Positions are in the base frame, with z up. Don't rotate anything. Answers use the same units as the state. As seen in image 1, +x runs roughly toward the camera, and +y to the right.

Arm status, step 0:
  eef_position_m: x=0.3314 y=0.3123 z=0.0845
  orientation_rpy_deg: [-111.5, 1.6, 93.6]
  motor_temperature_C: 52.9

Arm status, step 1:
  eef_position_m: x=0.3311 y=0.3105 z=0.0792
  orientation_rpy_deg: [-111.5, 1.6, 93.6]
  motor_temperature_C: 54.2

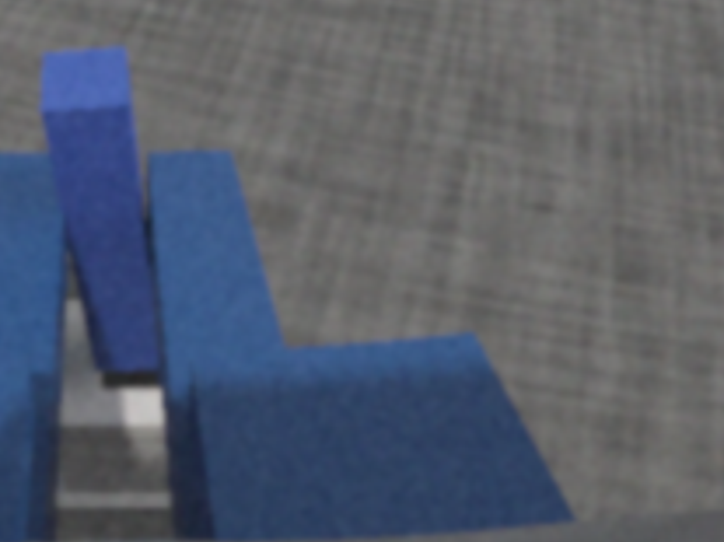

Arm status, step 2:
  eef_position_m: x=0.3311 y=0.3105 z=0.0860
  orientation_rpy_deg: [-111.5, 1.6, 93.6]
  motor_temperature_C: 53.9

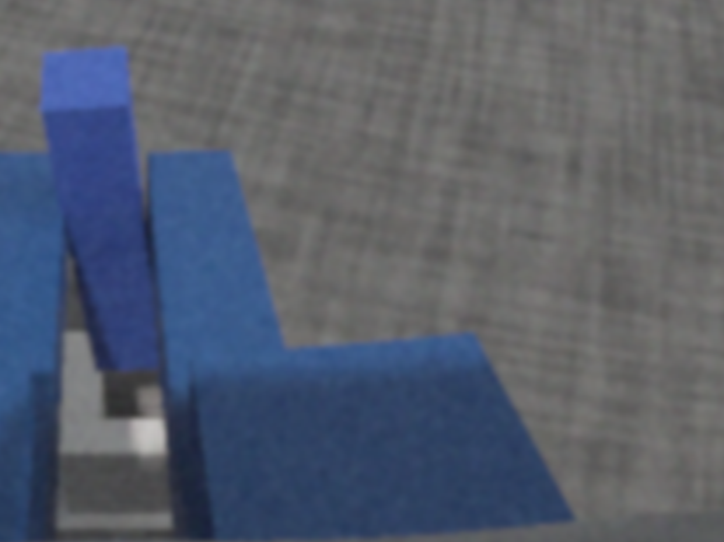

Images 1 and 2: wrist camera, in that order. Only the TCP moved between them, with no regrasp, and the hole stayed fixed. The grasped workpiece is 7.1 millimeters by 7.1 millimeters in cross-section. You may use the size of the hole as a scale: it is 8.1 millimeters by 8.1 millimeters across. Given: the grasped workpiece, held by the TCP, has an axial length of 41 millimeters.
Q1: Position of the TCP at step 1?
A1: x=0.3311 y=0.3105 z=0.0792
